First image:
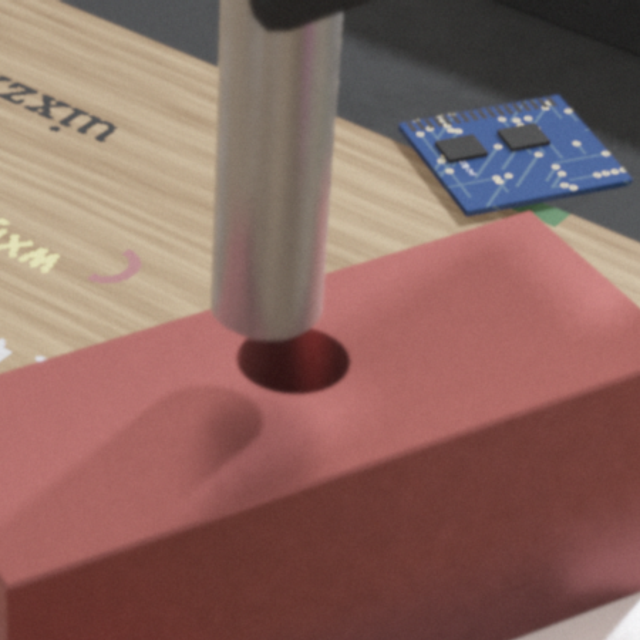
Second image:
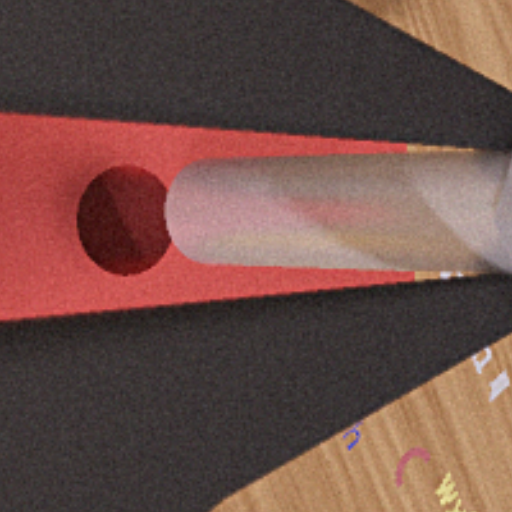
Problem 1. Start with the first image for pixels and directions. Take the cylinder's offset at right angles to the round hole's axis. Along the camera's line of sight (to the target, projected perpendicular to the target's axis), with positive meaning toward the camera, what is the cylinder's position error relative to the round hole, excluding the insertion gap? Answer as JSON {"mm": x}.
{"mm": 3.0}
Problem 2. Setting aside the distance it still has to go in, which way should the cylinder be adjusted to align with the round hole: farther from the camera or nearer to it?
Farther
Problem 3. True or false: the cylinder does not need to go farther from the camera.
False
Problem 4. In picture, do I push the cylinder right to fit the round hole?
Yes
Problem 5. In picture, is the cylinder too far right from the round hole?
No
